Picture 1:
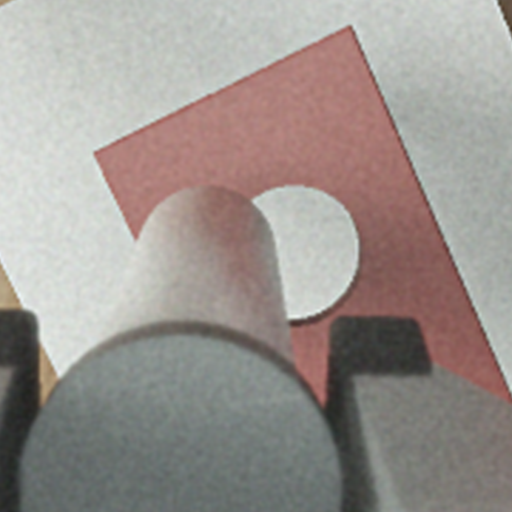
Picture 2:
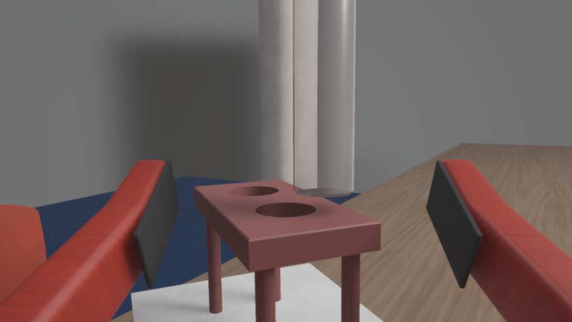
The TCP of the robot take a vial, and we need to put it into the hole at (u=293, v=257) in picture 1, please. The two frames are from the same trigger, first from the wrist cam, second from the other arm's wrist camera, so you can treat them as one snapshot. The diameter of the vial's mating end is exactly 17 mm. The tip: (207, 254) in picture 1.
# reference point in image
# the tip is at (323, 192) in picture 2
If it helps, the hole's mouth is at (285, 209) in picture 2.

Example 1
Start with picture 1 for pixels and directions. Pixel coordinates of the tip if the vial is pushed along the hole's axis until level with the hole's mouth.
(207, 250)
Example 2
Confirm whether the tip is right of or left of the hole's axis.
left
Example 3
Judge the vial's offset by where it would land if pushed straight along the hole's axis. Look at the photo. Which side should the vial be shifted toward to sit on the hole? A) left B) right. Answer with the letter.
B
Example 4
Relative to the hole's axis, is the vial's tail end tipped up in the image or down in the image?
down
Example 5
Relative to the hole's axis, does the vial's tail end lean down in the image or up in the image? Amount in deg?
2.0 deg down
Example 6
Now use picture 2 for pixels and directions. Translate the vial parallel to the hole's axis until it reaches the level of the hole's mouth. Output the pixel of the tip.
(323, 210)
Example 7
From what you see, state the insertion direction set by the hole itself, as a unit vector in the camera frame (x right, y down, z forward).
[0.01, 0.99, 0.13]
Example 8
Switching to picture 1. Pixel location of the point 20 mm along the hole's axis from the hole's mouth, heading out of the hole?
(300, 276)
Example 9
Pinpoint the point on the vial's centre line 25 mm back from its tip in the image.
(203, 287)
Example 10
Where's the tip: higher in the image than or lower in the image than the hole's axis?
higher
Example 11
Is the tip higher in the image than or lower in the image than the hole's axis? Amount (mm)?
1 mm higher
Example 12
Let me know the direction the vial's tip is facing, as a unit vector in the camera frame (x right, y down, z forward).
[0.02, -0.32, 0.95]
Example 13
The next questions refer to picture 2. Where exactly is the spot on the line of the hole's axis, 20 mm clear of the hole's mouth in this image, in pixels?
(284, 139)
